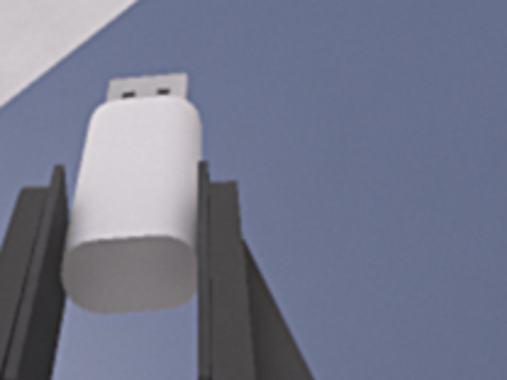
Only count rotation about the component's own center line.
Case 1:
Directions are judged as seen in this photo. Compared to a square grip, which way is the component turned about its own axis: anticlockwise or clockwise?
anticlockwise
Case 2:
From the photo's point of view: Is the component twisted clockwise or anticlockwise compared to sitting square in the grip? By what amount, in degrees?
3.5° anticlockwise
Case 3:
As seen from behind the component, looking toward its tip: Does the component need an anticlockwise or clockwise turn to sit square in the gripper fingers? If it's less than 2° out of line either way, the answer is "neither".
clockwise
